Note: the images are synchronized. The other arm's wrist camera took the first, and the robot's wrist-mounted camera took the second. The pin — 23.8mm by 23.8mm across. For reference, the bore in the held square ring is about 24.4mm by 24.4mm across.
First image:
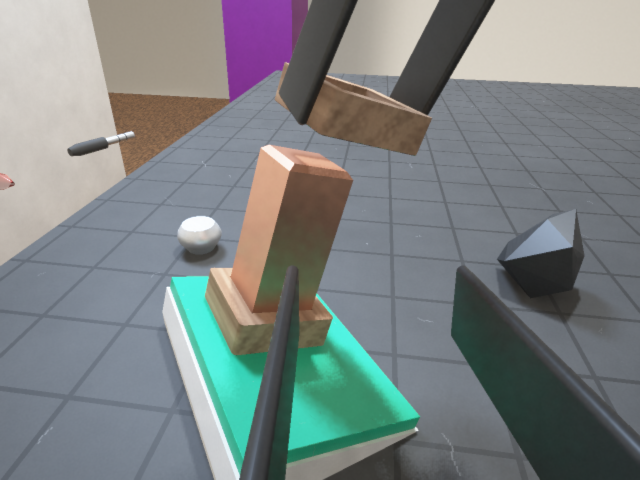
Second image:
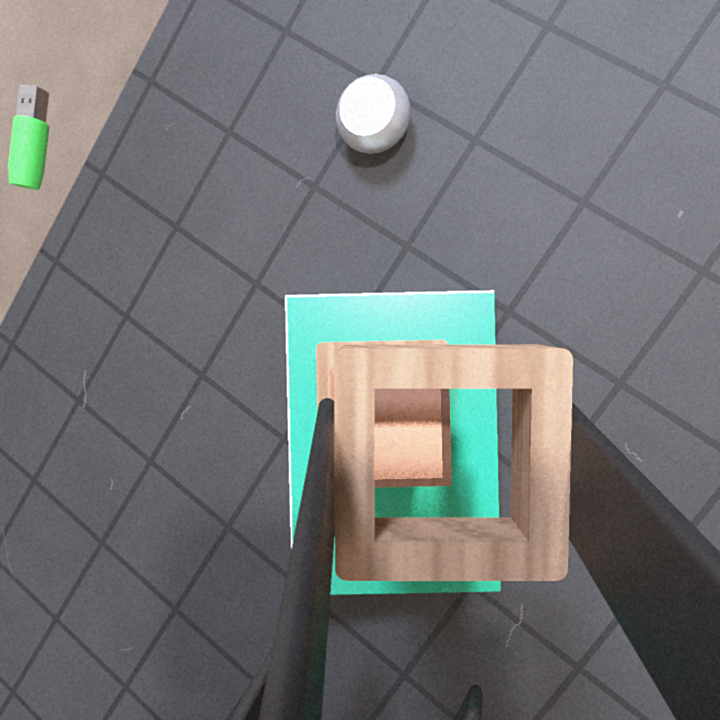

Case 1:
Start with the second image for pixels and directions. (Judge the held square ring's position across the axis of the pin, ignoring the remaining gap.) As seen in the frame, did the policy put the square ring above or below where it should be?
Below

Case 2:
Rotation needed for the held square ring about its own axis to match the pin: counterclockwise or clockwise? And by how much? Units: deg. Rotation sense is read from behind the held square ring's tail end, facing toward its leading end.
Counterclockwise, 1°

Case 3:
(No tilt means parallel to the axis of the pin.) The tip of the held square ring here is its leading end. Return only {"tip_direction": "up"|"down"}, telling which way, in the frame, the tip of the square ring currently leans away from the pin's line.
{"tip_direction": "up"}

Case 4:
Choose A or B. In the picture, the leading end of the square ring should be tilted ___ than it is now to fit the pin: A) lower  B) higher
A
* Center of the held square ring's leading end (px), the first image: (343,127)
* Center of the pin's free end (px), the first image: (307,158)
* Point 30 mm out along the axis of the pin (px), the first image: (333,64)
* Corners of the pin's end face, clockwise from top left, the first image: (269,144), (319,153), (347,171), (294,163)
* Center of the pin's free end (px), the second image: (391,428)
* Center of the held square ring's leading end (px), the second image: (442,449)
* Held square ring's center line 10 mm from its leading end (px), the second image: (450,462)
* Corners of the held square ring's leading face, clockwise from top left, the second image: (337,344), (549,344), (544,551), (337,551)
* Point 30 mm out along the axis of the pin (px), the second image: (399,451)
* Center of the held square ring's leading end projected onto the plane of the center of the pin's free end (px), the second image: (434,440)
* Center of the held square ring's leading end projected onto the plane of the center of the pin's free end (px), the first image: (332,163)
